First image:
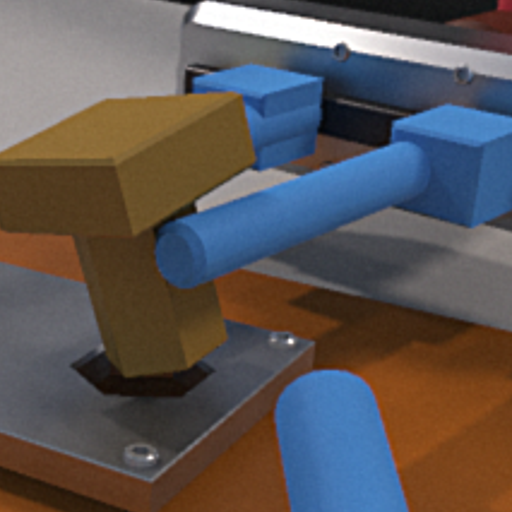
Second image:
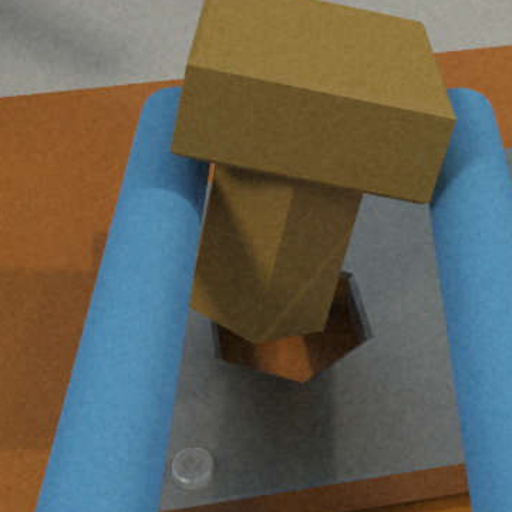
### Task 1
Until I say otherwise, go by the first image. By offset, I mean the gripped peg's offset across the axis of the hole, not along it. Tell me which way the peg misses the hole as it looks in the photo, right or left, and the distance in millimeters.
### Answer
Right, 4.9 millimeters
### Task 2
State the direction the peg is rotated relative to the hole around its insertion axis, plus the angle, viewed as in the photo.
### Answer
clockwise, 11°
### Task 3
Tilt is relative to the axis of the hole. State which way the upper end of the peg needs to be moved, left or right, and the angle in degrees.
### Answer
Right, 16 degrees
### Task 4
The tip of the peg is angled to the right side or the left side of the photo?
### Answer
It is angled to the right side.
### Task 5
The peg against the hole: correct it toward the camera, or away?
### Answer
away
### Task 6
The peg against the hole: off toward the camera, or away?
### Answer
toward the camera
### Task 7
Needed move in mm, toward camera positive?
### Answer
-2.2 mm
